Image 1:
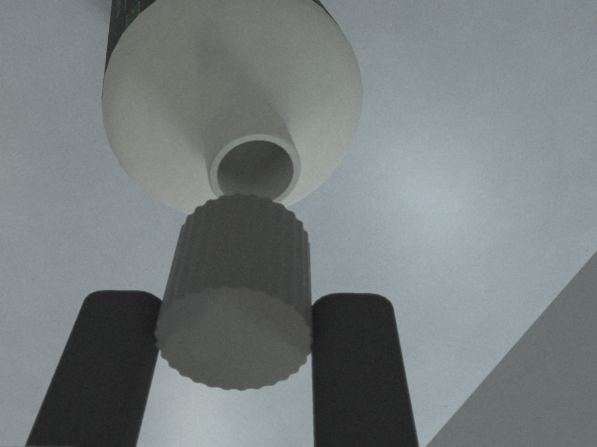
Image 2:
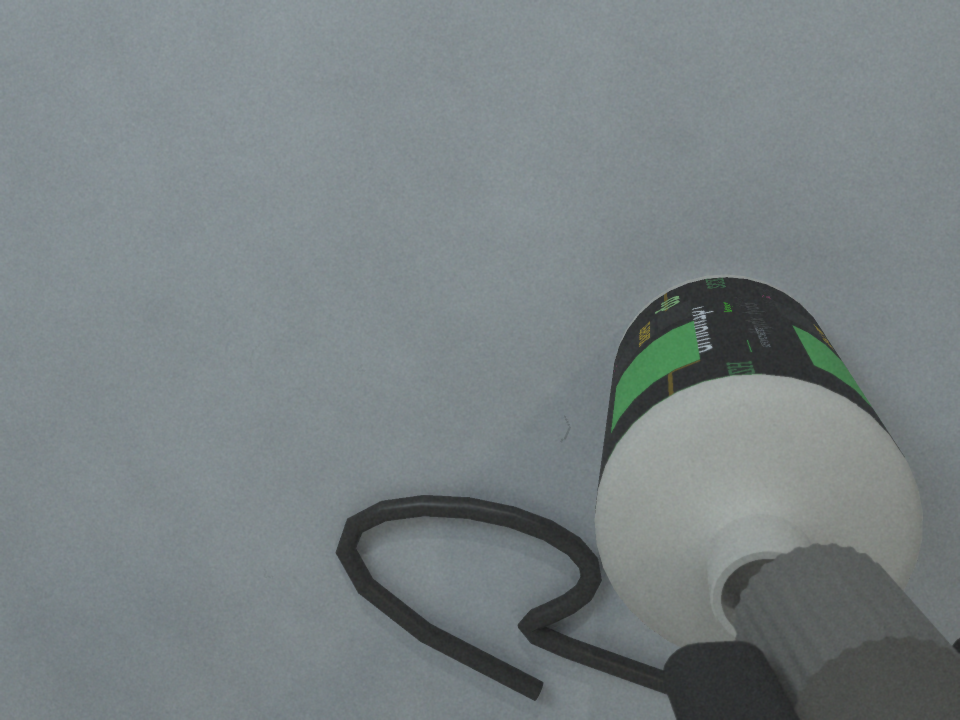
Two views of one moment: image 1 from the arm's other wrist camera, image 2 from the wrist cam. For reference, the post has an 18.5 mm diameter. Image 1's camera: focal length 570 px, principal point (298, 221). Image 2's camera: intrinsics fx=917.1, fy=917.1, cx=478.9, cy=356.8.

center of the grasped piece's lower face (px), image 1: (244, 246)
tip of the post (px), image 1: (255, 174)
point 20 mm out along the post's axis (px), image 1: (274, 238)
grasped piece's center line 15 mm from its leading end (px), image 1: (238, 307)
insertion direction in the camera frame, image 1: [-0.22, -0.61, 0.76]
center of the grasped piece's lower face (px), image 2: (814, 616)
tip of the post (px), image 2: (769, 600)
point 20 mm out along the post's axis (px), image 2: (785, 676)
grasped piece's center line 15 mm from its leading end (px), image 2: (859, 681)
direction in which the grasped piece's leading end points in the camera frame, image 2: [-0.04, -0.30, 0.95]
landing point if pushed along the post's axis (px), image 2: (800, 567)
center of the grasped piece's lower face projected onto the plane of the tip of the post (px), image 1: (234, 202)
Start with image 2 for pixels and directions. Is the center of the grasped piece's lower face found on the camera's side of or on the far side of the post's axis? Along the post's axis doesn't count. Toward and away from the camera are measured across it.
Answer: camera's side
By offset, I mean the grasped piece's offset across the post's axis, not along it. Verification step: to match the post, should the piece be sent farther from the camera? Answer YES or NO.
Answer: YES
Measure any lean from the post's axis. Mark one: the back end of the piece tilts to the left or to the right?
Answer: right
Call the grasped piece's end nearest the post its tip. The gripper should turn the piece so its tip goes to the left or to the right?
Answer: So the tip goes to the right.
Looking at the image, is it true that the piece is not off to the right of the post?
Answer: No
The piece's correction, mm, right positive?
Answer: -6.0 mm
